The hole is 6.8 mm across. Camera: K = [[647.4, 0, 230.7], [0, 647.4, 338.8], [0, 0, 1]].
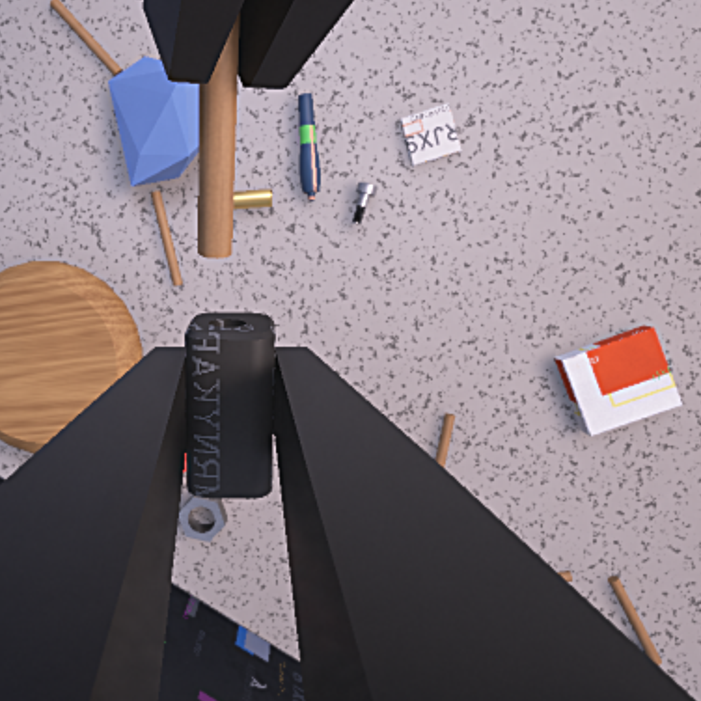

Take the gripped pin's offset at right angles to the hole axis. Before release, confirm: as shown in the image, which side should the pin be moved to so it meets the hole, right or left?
Right
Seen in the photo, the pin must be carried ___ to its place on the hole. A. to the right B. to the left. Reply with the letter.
A
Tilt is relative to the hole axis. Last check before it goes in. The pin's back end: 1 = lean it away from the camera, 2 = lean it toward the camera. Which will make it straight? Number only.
1
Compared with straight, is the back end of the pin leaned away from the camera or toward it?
Toward the camera
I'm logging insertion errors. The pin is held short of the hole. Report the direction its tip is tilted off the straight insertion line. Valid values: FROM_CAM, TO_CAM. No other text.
FROM_CAM
